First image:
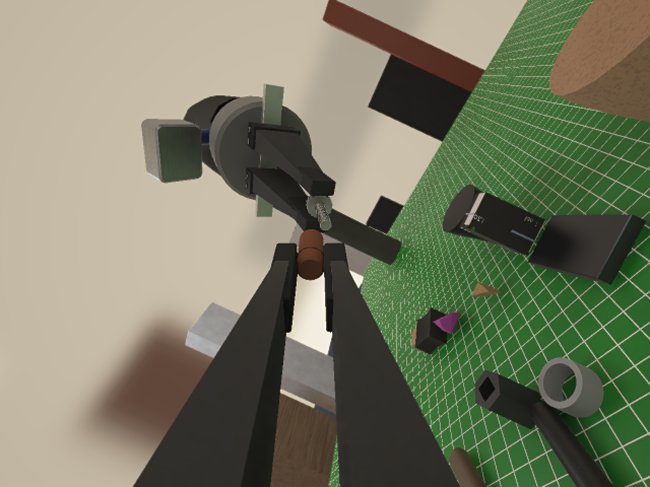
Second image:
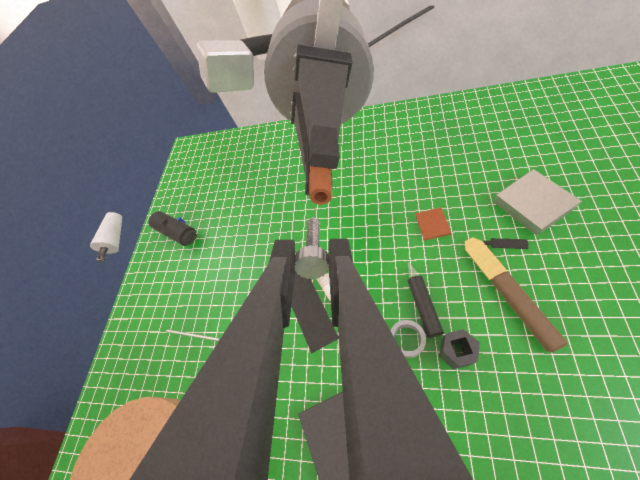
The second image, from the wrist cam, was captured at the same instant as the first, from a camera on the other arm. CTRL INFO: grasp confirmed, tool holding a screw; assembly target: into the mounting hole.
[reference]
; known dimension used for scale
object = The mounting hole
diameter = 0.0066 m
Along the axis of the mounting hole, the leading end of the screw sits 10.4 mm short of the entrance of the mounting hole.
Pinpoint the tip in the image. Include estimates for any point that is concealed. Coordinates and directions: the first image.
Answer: (325, 225)

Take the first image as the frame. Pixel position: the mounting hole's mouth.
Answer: (311, 239)

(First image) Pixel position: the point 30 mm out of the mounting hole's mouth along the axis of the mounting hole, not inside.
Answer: (312, 215)

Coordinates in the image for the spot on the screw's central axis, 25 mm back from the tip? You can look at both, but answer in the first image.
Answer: (319, 205)

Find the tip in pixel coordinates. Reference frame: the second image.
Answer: (313, 222)

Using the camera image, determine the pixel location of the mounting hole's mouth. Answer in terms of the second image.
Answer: (320, 197)

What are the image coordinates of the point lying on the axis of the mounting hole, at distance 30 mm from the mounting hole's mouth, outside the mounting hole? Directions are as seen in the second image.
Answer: (321, 245)

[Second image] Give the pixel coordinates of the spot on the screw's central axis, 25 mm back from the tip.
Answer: (311, 260)

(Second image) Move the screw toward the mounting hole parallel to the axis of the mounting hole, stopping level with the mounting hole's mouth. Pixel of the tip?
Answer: (313, 206)

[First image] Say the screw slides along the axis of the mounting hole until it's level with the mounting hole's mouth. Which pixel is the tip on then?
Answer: (326, 234)

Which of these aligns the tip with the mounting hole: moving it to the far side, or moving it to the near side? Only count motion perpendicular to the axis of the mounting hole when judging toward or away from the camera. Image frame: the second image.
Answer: Near side

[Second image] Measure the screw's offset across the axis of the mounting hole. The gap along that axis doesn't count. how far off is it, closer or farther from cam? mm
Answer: farther, 6 mm

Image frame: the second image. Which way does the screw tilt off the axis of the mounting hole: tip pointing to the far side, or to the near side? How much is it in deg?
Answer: Far side, 7°

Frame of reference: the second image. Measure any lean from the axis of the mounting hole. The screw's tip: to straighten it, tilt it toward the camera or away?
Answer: Toward, by 7°.
